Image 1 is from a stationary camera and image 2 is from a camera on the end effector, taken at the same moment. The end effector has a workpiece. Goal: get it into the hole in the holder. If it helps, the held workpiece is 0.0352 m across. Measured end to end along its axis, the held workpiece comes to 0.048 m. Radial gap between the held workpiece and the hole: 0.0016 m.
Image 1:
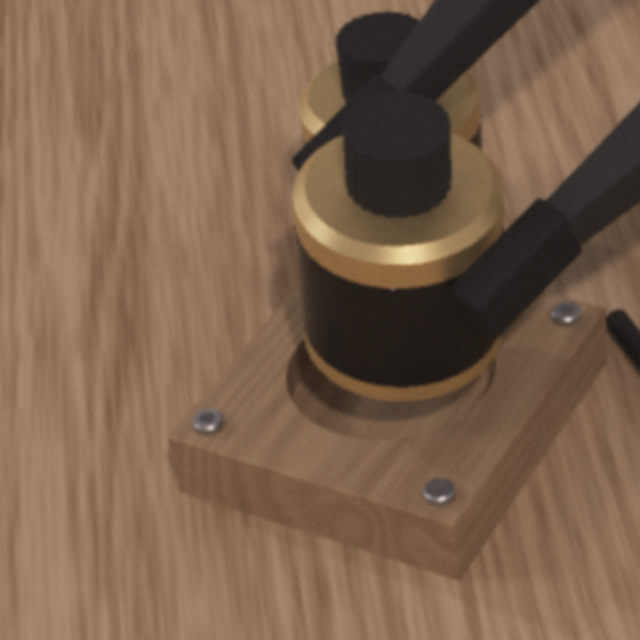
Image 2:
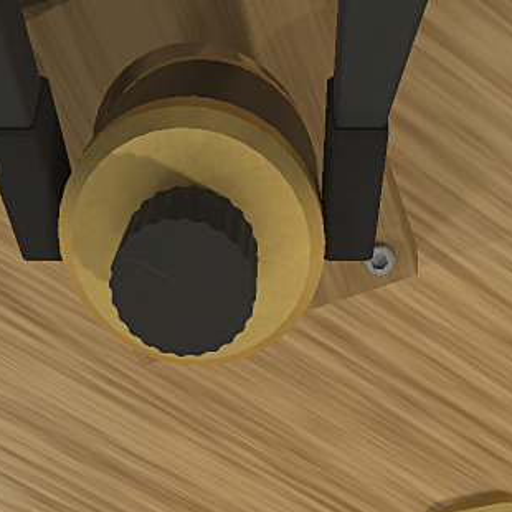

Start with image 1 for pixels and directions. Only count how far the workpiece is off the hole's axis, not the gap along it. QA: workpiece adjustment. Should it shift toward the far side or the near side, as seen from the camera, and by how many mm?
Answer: Far side, 1.5 mm

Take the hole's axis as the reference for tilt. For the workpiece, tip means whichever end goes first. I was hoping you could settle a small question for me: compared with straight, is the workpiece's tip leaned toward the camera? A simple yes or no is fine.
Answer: No

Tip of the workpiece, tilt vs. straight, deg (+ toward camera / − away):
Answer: -5°

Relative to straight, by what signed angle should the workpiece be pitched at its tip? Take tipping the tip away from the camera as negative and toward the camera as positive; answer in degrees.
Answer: +5°

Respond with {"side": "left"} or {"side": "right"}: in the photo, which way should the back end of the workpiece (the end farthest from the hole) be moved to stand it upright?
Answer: {"side": "left"}

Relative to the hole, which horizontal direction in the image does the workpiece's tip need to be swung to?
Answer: Right

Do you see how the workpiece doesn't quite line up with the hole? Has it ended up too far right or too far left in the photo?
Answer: It's ended up too far right.

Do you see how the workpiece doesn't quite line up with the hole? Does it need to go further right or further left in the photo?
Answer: It needs to go further left.

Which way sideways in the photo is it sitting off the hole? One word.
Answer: right
